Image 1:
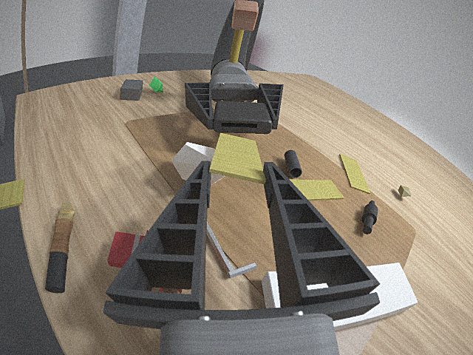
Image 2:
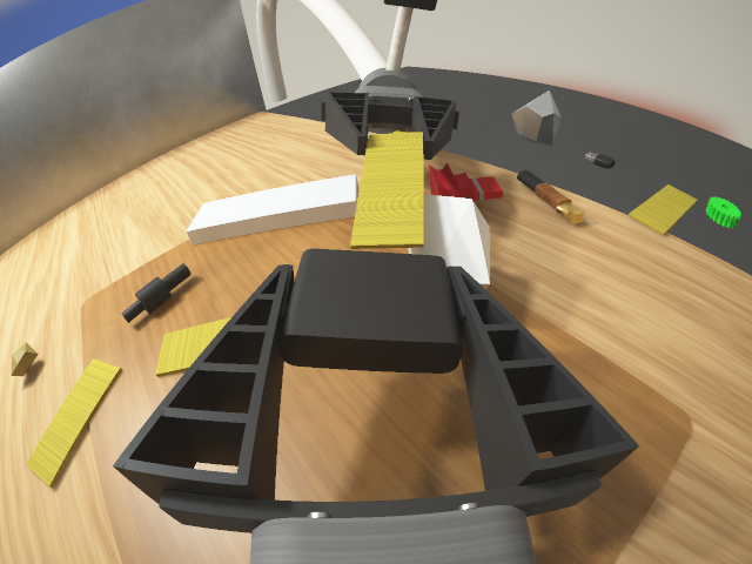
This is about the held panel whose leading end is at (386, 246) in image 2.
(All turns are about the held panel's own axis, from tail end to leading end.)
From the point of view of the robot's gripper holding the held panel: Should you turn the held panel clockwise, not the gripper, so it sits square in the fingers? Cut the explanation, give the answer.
no

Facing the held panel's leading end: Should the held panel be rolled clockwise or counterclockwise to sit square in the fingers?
clockwise

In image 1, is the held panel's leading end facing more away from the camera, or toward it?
away
